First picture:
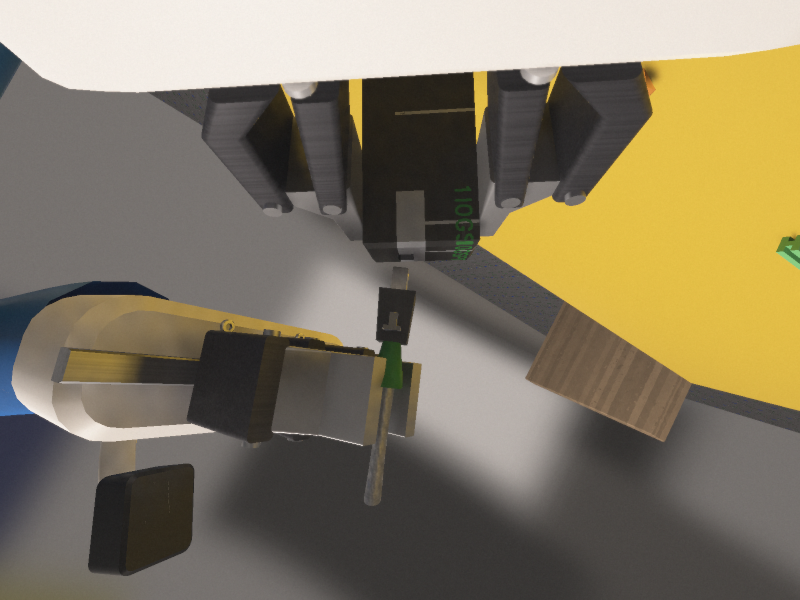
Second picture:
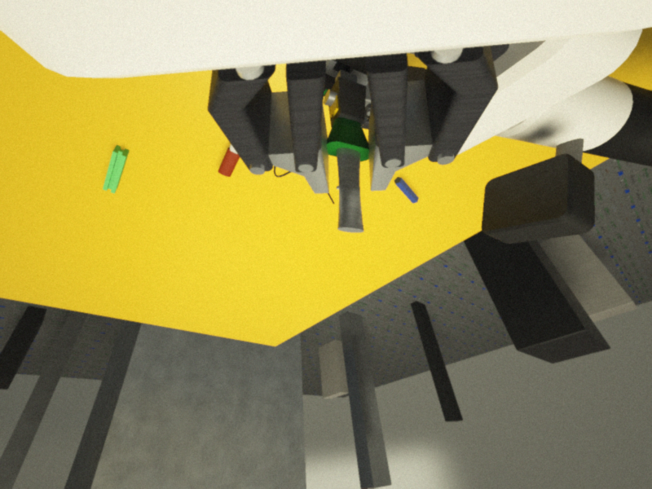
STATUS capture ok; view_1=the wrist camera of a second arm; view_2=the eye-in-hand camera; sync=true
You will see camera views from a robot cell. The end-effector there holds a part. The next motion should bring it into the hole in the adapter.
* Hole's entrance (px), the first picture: (405, 257)
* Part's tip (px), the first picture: (401, 270)
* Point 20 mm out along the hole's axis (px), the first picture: (407, 319)
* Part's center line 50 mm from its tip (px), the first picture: (380, 435)
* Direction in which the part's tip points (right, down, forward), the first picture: [0.12, -0.98, 0.18]
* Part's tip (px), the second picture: (345, 76)
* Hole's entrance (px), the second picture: (343, 68)
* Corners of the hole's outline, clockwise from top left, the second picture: (337, 60), (354, 68), (349, 76), (332, 69)
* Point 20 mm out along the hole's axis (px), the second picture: (337, 111)
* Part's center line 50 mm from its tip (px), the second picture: (349, 185)
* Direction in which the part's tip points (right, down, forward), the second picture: [-0.01, -0.96, 0.27]
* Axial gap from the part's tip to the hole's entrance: 4.4 mm
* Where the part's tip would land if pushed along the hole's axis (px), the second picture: (347, 67)
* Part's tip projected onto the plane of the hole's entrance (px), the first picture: (401, 256)
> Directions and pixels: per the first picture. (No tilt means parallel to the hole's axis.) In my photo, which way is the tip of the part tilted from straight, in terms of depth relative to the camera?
Away from the camera
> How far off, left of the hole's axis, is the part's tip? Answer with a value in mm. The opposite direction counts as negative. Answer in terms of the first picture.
+1.5
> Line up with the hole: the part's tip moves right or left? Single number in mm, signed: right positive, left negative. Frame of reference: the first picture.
+1.5
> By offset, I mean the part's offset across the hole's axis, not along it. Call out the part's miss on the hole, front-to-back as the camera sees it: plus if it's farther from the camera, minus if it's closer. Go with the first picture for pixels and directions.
-1.0 mm
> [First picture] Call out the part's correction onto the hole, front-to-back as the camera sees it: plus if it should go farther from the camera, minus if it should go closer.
+1.0 mm
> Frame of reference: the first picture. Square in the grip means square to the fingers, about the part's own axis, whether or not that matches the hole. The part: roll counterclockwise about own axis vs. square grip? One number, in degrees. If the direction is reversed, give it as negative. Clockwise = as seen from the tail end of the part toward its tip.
-28
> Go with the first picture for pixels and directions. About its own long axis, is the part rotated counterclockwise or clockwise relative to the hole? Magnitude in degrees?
Clockwise, 1°
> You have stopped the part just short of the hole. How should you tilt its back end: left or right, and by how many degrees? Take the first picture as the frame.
Right, 8°
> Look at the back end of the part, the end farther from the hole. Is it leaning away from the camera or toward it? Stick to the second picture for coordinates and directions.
Toward it
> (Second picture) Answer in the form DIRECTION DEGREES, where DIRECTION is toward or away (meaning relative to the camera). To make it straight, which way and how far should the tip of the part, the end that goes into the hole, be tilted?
toward 5
